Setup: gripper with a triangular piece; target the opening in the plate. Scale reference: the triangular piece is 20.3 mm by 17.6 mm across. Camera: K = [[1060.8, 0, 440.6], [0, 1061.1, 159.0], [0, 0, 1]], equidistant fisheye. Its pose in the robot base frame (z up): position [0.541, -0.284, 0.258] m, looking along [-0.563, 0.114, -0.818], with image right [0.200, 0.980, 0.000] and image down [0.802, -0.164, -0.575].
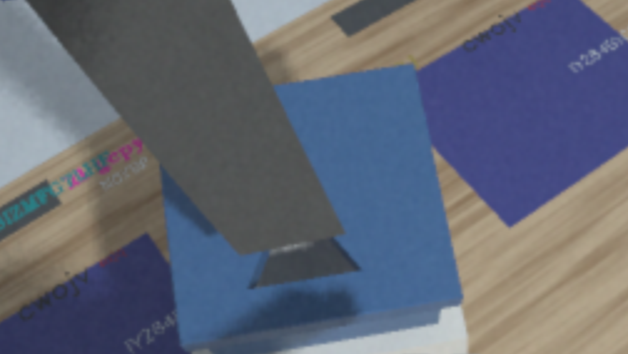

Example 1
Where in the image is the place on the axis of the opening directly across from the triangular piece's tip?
[290, 215]

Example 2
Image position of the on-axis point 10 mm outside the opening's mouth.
[295, 232]

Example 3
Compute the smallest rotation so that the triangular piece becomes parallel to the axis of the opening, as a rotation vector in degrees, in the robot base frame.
[-6, 0, 1]

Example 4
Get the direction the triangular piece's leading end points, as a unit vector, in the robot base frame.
[-0.22, 0.11, -0.97]

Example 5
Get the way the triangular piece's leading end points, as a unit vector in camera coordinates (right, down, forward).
[0.06, 0.36, 0.93]

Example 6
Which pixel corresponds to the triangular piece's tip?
[288, 215]

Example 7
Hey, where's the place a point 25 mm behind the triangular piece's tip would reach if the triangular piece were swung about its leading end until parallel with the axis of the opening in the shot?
[274, 165]

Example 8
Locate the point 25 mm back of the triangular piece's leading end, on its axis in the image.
[258, 168]

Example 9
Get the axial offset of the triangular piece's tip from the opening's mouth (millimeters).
20.4

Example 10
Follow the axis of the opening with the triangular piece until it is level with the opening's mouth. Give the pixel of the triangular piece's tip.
[297, 248]

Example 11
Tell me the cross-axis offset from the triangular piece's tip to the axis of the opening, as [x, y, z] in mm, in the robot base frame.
[0.0, 0.5, 0.0]

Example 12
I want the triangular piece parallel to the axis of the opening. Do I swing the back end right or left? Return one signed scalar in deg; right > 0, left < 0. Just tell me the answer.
6

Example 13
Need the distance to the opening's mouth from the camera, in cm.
21.7 cm

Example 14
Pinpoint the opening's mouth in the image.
[299, 248]
